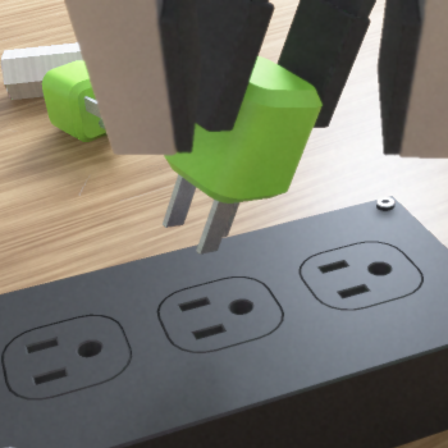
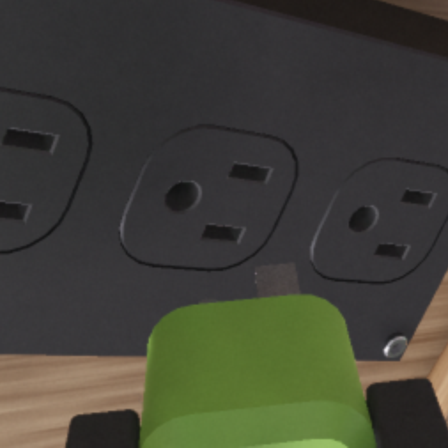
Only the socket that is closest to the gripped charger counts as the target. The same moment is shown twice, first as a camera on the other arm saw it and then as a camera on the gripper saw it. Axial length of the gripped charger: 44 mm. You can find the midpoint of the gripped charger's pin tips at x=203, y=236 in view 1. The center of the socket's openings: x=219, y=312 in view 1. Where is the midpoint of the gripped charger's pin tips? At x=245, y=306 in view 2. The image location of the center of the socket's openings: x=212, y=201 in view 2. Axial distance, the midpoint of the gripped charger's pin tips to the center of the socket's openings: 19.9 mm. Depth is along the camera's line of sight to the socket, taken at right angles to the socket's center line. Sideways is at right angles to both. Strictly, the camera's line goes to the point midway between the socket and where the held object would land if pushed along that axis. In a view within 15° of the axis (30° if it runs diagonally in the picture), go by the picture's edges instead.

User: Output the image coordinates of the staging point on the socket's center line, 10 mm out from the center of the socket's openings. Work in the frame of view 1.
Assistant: x=216, y=281

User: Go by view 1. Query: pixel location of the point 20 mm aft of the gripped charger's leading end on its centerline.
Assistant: x=228, y=165

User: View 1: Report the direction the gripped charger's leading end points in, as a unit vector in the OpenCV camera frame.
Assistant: [-0.33, 0.81, 0.48]

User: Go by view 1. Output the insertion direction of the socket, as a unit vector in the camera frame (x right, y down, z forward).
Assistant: [0.06, 0.79, 0.61]

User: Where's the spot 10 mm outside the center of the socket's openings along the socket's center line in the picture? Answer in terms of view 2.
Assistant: x=234, y=235

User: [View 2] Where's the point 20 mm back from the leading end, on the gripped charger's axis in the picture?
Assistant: x=251, y=385

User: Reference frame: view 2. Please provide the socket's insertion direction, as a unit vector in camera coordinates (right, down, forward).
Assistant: [-0.44, -0.41, 0.80]

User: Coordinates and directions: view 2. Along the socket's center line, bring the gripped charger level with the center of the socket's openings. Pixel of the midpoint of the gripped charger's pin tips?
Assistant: x=199, y=233

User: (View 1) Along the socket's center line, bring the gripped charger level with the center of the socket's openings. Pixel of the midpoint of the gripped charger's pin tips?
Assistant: x=210, y=299

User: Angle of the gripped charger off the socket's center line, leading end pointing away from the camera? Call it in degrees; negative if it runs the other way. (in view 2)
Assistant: 19

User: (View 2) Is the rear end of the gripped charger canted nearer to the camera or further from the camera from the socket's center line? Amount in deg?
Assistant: 19° nearer

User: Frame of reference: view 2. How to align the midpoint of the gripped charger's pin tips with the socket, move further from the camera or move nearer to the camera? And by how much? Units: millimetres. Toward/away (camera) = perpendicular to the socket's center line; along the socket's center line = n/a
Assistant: 4.6 mm nearer

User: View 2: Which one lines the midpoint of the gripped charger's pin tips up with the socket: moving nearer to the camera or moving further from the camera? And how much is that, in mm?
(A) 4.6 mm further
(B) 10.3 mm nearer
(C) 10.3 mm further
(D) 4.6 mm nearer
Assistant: D

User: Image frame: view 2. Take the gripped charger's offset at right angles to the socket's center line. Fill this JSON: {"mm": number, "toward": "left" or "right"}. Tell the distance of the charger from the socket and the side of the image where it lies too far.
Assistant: {"mm": 4.8, "toward": "left"}

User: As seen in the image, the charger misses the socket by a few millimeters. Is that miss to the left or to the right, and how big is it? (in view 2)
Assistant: To the left, 4.8 mm

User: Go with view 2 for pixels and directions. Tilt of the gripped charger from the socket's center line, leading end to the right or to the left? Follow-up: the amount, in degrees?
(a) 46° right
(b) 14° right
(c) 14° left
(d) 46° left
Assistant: b

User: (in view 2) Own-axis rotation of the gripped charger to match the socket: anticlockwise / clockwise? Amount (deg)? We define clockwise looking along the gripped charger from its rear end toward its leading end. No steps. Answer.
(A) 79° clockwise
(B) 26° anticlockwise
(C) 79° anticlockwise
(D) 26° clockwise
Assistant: D

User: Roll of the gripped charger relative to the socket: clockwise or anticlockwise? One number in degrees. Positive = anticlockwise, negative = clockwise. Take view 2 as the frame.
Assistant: 26
